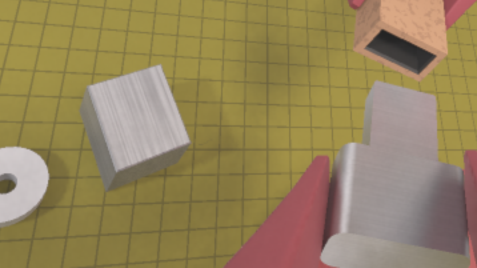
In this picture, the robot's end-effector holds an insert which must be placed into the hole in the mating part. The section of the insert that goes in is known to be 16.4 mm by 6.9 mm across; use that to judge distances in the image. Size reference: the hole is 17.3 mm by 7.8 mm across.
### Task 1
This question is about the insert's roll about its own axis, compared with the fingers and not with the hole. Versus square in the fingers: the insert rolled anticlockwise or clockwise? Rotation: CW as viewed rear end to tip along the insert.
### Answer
Clockwise
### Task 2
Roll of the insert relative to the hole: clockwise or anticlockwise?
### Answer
Anticlockwise
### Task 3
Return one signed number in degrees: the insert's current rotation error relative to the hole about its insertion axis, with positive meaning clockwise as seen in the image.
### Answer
-14.8
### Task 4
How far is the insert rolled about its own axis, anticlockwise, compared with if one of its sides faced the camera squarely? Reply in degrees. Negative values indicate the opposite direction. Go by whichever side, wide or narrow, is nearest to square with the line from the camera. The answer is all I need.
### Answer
-19.0
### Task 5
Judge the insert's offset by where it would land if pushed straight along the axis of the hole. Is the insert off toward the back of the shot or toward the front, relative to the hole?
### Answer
Toward the front
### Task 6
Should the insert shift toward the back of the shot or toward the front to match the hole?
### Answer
Toward the back
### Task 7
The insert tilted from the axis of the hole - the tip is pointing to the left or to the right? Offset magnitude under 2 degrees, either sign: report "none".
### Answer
none
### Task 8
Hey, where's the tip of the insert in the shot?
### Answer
(400, 96)
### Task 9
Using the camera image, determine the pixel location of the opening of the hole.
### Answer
(400, 52)
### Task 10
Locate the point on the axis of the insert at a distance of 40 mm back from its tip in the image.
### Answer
(396, 247)
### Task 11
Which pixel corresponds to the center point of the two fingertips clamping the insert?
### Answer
(397, 183)
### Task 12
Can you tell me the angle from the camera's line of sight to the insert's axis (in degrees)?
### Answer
47.1 degrees
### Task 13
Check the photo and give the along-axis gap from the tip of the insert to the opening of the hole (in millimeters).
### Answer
17.6 mm
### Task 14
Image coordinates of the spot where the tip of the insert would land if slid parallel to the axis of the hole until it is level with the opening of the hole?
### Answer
(400, 47)
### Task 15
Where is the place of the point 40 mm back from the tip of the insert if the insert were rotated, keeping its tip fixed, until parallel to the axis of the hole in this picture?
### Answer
(400, 250)
